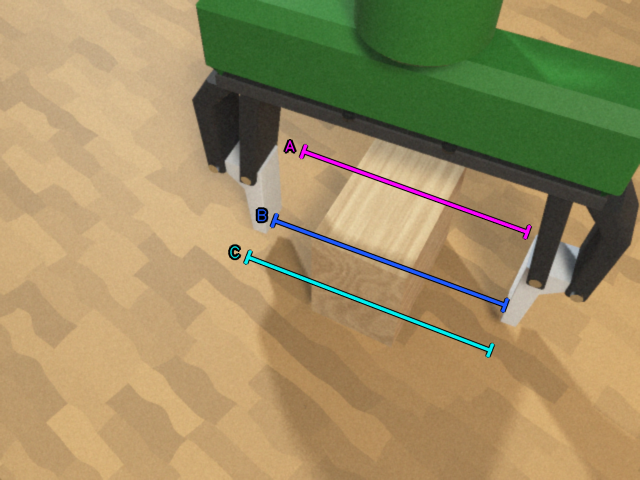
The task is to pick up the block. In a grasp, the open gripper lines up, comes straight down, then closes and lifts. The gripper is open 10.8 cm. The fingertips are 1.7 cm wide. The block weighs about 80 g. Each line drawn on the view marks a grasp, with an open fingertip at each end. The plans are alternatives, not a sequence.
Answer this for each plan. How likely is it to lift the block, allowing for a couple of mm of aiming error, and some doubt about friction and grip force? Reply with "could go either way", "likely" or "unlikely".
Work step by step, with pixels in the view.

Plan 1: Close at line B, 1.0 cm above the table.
Open fingertips: (274, 220) and (505, 305)
Way in: clear.
The fingers overlap it by 4.5 cm from their tips.
Width at the pads: 3.9 cm
Once gripped, the pads press on it head-on.
Weight: about 80 g
Center of mass: (387, 238), 0.1 cm horizontally from the middle of where it's gripped
The pads can hold that.
Answer: likely

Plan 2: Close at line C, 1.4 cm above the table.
Open fingertips: (248, 257) and (490, 350)
Way in: clear.
The fingers overlap it by 4.1 cm from their tips.
Width at the pads: 3.8 cm
Once gripped, the pads press on it head-on.
Weight: about 80 g
Center of mass: (387, 238), 2.8 cm horizontally from the middle of where it's gripped
The pads can hold that.
Answer: likely
